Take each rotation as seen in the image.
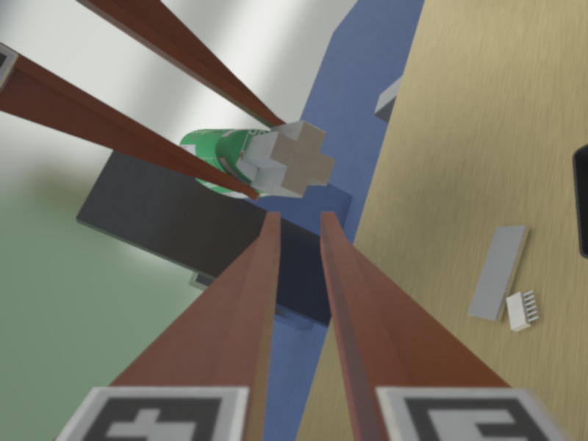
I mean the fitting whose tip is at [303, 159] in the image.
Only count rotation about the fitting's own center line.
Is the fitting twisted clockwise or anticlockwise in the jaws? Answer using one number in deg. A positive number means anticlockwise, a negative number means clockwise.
7
